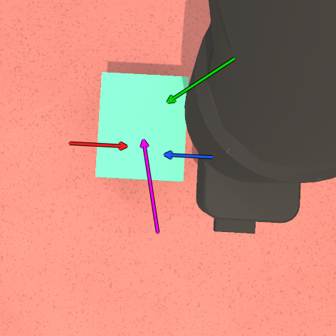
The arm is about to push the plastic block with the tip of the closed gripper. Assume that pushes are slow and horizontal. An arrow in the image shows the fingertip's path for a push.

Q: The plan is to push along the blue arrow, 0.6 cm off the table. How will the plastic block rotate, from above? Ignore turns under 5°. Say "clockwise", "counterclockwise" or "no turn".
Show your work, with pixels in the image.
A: The push goes from [212, 157] to [165, 154].
In the image, it goes mostly left.
The center of mass is at [143, 130].
The push's line passes below the center of mass.
Pushing left, below the center of mass, turns it clockwise.
Answer: clockwise
